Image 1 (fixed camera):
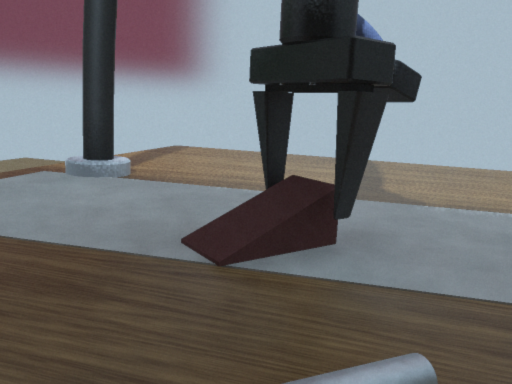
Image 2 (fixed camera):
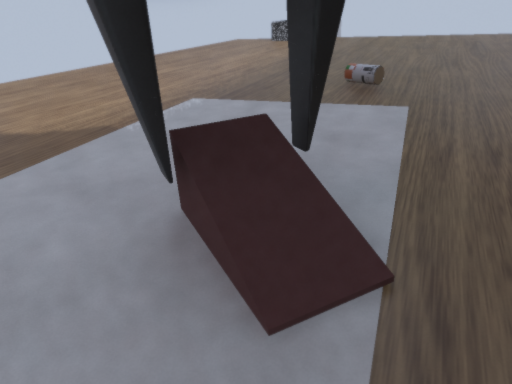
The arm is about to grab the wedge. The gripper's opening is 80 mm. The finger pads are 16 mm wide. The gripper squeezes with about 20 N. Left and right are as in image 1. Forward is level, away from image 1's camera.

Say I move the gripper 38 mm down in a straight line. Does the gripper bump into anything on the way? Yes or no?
Yes
